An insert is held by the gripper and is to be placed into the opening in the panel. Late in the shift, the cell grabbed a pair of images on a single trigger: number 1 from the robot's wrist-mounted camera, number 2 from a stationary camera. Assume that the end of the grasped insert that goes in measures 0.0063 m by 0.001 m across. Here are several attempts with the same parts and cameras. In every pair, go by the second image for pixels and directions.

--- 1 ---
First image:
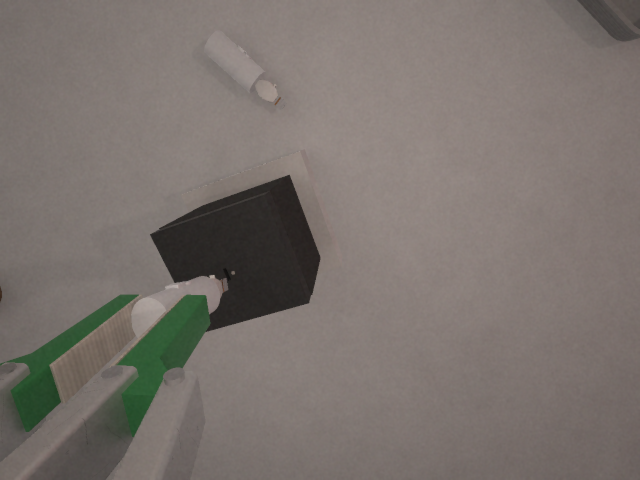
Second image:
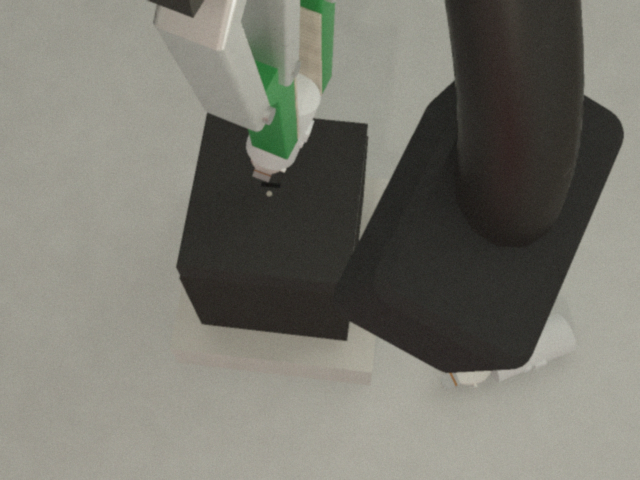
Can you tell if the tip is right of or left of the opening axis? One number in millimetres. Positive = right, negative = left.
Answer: -3.3
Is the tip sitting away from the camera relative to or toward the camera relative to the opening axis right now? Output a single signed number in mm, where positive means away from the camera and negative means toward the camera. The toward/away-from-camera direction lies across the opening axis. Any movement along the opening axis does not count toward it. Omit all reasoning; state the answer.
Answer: 1.2
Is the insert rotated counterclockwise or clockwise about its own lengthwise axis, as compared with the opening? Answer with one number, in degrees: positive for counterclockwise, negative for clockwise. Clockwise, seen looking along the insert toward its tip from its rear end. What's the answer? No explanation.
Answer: -9
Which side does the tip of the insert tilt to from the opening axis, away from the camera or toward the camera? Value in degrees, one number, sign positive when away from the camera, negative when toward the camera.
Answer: 4
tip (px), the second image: [260, 178]
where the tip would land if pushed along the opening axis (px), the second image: [261, 183]

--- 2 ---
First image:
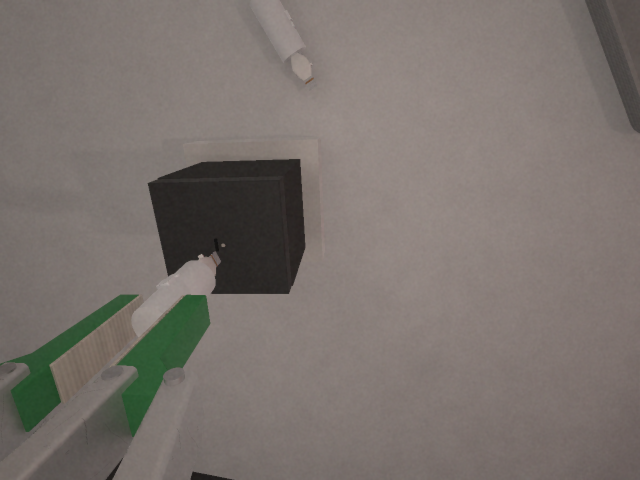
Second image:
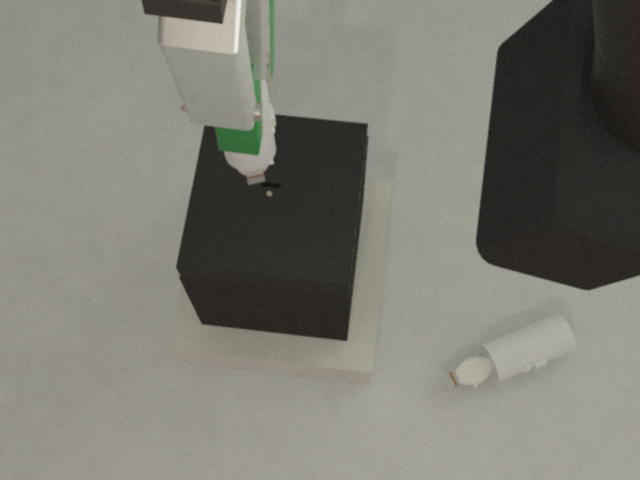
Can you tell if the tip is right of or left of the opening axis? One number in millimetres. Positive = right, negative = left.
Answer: -5.0
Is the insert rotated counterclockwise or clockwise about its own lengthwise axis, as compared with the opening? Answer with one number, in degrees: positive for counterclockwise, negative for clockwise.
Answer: 20
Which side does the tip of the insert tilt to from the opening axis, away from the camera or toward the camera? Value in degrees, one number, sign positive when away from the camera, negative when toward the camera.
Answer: -1
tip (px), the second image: [256, 182]
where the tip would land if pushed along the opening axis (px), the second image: [257, 186]
